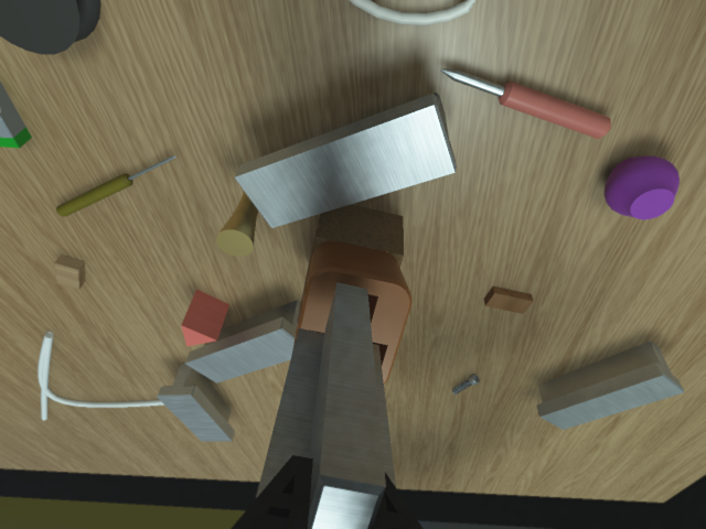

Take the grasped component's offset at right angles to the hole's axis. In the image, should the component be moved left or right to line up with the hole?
Right

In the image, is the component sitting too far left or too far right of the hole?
Left

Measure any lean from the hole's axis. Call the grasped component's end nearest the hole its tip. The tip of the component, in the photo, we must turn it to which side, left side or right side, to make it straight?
left

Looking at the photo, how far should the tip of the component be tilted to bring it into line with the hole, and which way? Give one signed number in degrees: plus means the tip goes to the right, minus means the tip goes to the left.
-2°

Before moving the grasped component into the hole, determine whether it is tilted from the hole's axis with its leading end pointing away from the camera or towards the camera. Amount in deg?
away, 1°

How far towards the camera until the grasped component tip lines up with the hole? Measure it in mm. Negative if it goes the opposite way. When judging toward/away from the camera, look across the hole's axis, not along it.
-13.6
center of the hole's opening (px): (351, 329)
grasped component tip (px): (342, 322)
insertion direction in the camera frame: [-0.05, -0.34, 0.94]
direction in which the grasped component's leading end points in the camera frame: [-0.01, -0.33, 0.95]
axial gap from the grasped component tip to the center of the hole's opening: 18.5 mm
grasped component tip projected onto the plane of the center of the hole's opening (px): (341, 303)
